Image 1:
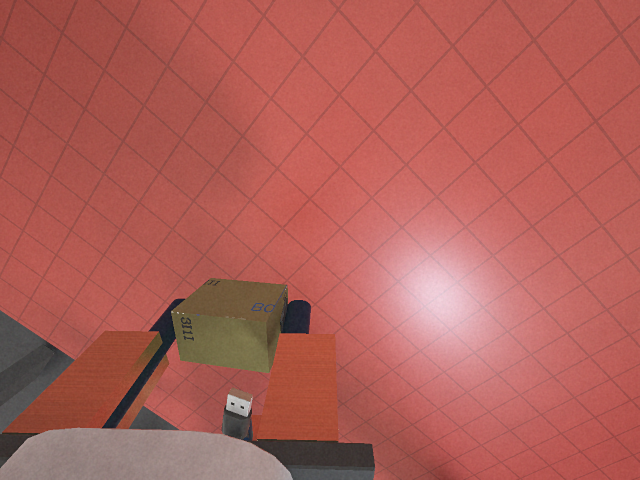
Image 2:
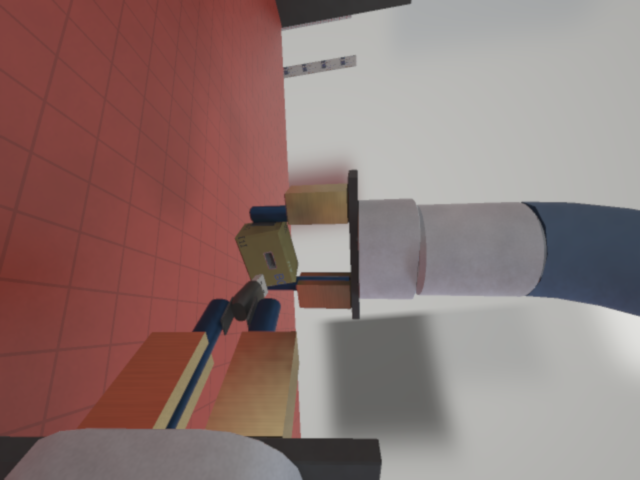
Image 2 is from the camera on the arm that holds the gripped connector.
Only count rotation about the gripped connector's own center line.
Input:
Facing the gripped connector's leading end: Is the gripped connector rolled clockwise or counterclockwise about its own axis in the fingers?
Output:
Clockwise

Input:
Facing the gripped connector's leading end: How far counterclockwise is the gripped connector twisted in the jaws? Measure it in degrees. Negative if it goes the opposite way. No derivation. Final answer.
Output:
-11.5
